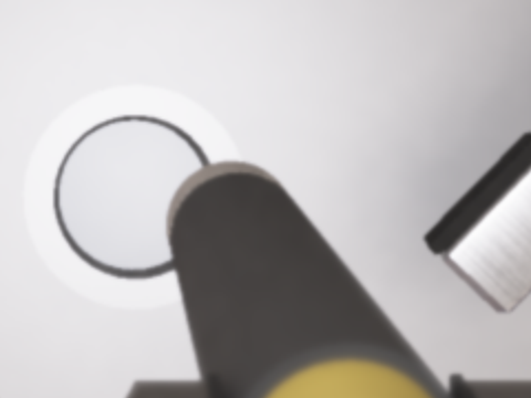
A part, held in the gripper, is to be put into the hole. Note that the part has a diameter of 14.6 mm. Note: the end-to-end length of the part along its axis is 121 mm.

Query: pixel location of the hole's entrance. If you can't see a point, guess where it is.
(135, 197)
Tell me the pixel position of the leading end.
(230, 223)
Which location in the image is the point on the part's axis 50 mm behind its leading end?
(271, 309)
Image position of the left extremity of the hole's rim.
(52, 197)
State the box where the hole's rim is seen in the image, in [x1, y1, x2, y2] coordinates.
[53, 114, 217, 279]
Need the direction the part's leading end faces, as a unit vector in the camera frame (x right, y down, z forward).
[-0.03, -0.12, 0.99]
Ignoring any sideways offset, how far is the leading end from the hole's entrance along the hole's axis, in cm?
Can't tell exactly from nearly end-on: probably 1.00 to 3.20 cm. A look from the side would help.
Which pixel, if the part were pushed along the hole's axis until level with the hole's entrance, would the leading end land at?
(223, 220)
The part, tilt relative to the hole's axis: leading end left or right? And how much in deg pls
0°
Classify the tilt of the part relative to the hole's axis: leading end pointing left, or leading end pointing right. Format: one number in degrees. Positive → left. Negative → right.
0
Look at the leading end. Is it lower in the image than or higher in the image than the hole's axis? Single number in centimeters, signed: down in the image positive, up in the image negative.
0.28
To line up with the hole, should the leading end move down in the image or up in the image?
Up
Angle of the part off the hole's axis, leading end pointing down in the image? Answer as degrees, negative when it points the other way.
-7
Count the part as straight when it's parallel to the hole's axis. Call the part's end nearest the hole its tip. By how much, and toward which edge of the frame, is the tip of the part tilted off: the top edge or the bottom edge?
7° toward the top edge
